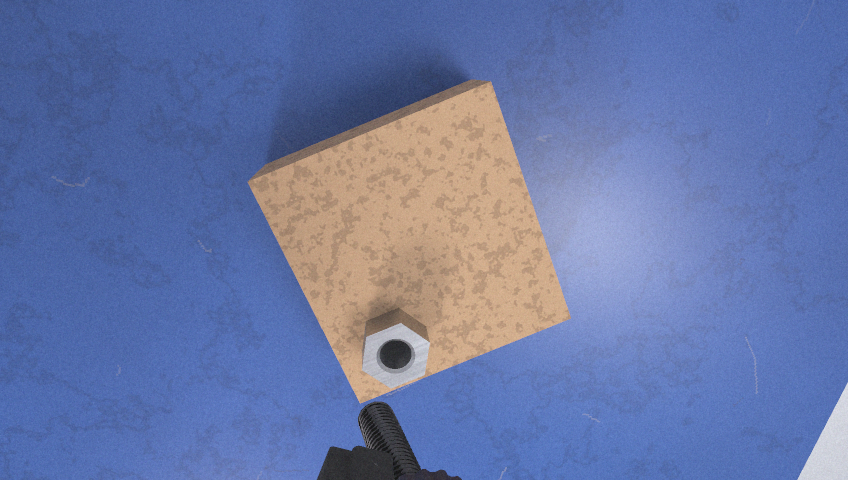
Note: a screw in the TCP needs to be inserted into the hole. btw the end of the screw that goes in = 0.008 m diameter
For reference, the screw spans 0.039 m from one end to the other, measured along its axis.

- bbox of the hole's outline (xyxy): [379, 341, 411, 370]
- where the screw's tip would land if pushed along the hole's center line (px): [373, 350]
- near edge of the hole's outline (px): [394, 341]
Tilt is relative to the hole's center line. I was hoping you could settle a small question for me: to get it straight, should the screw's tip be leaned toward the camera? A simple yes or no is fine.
Yes
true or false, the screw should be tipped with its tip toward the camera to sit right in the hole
true
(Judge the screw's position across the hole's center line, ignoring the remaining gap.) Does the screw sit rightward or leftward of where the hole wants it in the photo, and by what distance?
Leftward, 6 mm
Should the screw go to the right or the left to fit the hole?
It should go to the right.
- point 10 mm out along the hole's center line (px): [398, 376]
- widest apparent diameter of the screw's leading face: 37 px
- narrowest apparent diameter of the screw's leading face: 31 px
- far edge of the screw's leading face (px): [377, 433]
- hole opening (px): [395, 356]
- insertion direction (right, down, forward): [-0.10, -0.29, 0.95]
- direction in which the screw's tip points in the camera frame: [-0.29, -0.20, 0.94]
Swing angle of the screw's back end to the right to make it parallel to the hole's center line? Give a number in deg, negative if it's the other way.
-11
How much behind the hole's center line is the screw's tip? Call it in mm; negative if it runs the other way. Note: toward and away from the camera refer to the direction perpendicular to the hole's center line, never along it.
-2
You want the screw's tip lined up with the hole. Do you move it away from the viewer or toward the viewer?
away
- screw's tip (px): [375, 417]
